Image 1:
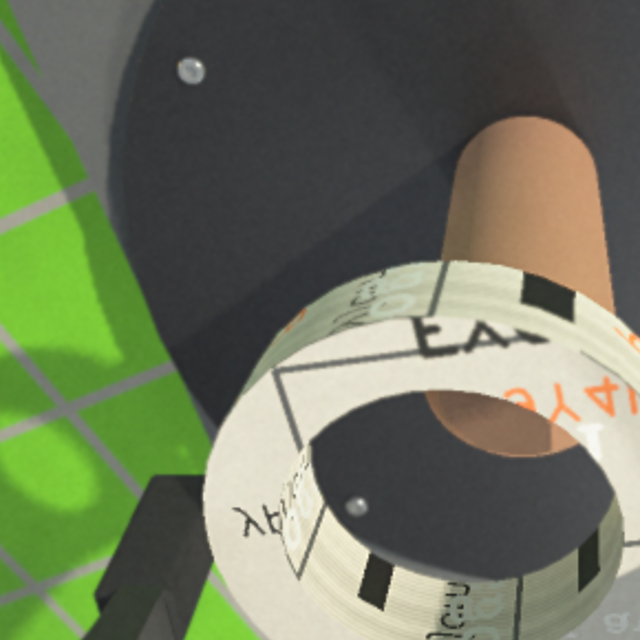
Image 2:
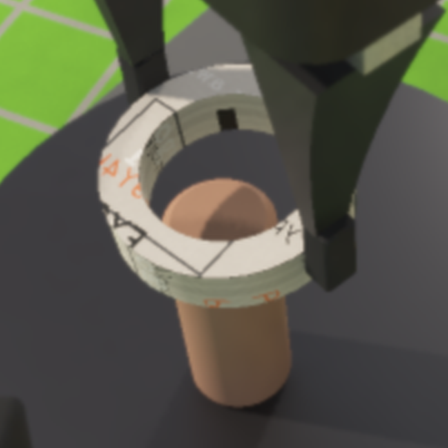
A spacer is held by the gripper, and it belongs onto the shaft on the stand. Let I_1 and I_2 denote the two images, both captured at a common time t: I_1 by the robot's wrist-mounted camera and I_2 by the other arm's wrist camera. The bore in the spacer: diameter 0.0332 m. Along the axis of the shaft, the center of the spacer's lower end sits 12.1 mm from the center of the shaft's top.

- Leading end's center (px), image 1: (464, 463)
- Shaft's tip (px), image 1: (522, 389)
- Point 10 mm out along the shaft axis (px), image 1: (521, 444)
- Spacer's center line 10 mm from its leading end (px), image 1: (453, 524)
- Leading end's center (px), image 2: (235, 198)
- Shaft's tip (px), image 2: (218, 219)
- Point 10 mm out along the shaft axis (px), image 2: (213, 189)
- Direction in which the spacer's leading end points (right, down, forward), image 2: [0.02, 0.56, 0.83]
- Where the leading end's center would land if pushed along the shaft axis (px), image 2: (240, 235)
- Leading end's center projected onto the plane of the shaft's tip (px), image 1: (470, 395)
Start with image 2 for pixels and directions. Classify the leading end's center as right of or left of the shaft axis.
Right
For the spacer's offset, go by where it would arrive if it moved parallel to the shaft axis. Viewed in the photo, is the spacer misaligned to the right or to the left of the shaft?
Right
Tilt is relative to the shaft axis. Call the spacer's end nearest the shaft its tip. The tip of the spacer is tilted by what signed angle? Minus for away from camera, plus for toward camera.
-4°
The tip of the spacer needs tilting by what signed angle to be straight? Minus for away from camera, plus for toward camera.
+4°
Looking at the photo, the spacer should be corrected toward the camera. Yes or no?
No
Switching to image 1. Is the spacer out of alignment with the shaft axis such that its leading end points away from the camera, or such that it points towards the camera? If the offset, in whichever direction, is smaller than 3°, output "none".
Away
